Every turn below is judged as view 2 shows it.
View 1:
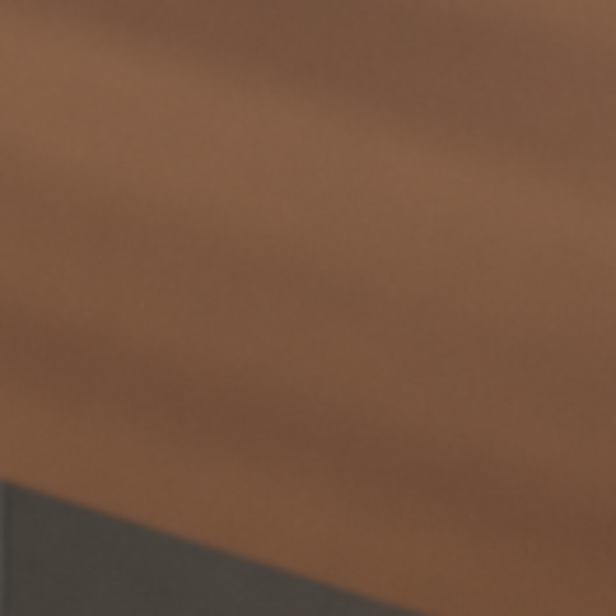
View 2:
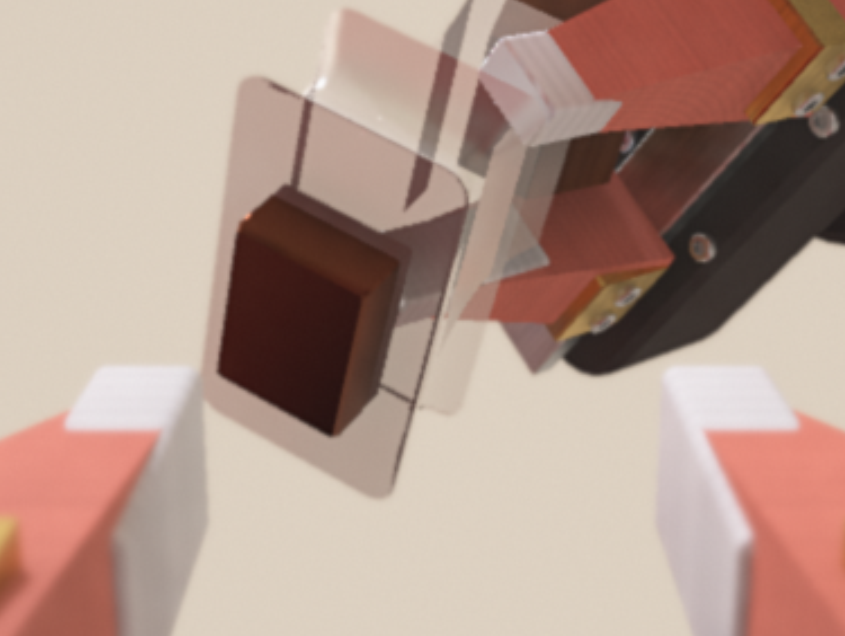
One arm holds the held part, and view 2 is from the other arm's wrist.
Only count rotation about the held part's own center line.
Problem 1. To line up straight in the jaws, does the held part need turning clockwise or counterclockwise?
clockwise
